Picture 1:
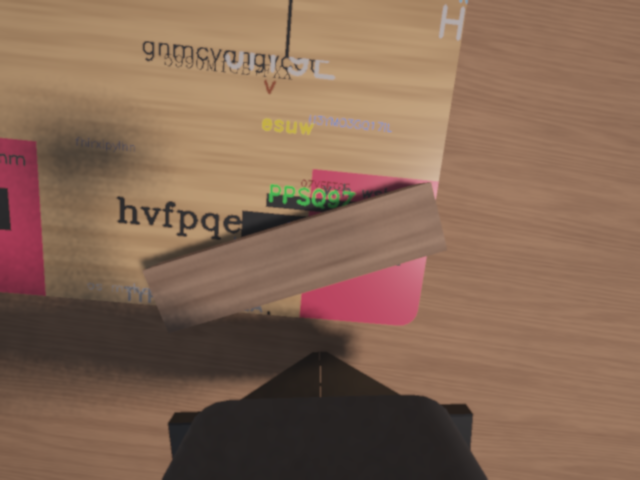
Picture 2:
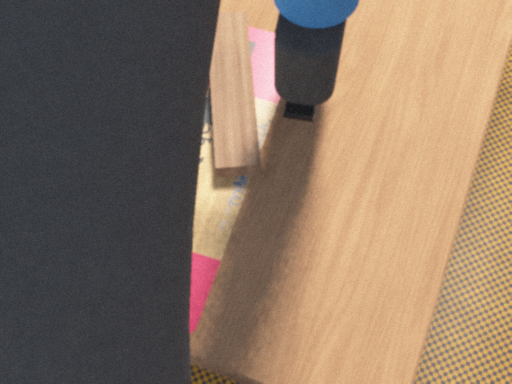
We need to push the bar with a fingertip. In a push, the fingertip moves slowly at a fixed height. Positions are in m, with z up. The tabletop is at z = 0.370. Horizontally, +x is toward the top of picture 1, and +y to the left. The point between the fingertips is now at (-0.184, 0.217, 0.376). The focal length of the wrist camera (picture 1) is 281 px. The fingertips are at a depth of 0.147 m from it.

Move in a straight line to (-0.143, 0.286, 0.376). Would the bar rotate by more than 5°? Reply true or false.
true

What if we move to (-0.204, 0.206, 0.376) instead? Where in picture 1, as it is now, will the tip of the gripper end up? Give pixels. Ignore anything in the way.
(340, 394)
